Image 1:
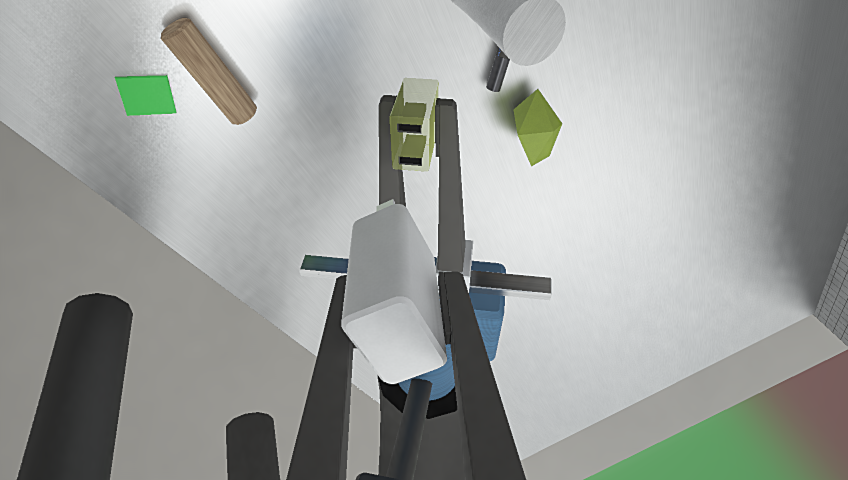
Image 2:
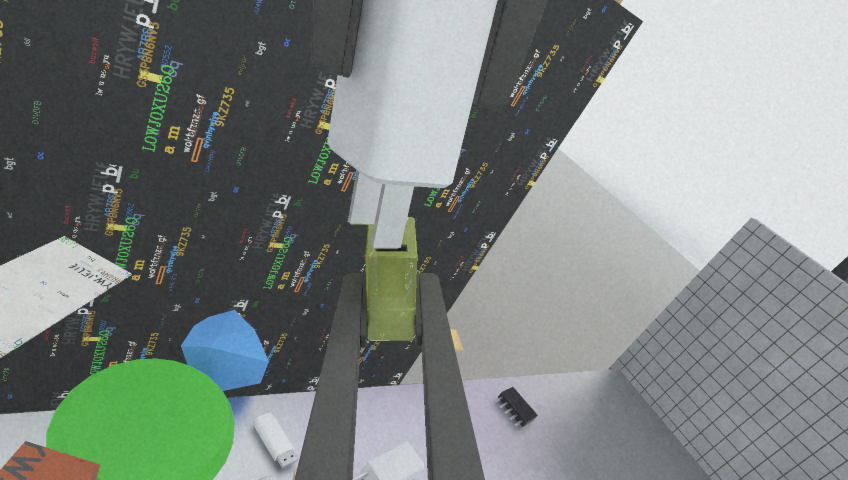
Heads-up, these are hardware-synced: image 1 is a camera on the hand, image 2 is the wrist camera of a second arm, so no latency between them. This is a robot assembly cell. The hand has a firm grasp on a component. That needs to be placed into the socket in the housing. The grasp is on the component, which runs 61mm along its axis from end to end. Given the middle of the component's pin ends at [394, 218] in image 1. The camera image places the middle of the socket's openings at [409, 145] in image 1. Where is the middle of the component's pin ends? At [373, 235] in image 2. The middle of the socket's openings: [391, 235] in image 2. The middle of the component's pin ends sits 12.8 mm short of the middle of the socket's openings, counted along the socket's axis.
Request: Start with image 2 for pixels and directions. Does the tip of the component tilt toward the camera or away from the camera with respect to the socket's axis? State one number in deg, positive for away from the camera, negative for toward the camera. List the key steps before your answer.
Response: If it were straight, the component would be seen about 59° from end-on
It's seen about 69° from end-on
Its back end leans 69 - 59 = 10° away from the camera, so its tip points toward the camera
Final answer: -10

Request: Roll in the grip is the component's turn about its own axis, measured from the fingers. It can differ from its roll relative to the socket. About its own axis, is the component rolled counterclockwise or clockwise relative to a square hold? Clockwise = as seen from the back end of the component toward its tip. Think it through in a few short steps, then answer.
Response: Across its tip, its midline runs from [359, 235] to [386, 235]
Square in the fingers, that would run from [358, 232] to [387, 237]
So it's rolled about 25° counterclockwise
Final answer: Counterclockwise

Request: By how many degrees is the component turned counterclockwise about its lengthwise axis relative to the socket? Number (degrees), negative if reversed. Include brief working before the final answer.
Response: Across its tip, its midline runs from [359, 235] to [386, 235]
Matched to the socket, that would run from [358, 232] to [387, 237]
So it's rolled about 25° counterclockwise
Final answer: 25

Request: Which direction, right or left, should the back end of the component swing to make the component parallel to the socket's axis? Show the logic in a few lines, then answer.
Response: Tip at [373, 235]
30 mm back along its center line: [400, 93]
If it were straight, that would be at [370, 94]
The difference has a component of 30.4 px right
At about 5.31 px/mm, that's 30.4 / 5.31 = 5.7 mm
Its back end leans asin(5.7 / 30) = 11° that way, so its tip points left
Final answer: Left

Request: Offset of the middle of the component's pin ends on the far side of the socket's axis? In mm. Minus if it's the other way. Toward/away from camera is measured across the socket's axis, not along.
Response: -21.6

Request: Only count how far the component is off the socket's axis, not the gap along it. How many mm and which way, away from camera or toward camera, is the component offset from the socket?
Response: 21.6 mm toward the camera.
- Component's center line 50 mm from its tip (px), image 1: [395, 315]
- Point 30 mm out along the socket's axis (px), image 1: [394, 201]
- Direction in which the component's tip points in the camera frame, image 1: [-0.07, -0.55, 0.83]
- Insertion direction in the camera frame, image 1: [0.13, -0.68, 0.72]
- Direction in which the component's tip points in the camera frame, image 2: [-0.22, 0.91, 0.35]
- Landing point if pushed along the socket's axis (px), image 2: [373, 283]
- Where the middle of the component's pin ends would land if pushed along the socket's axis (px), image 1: [400, 195]

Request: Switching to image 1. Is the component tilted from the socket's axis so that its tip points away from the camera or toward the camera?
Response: Away

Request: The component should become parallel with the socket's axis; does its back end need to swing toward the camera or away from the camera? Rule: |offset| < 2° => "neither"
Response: Away
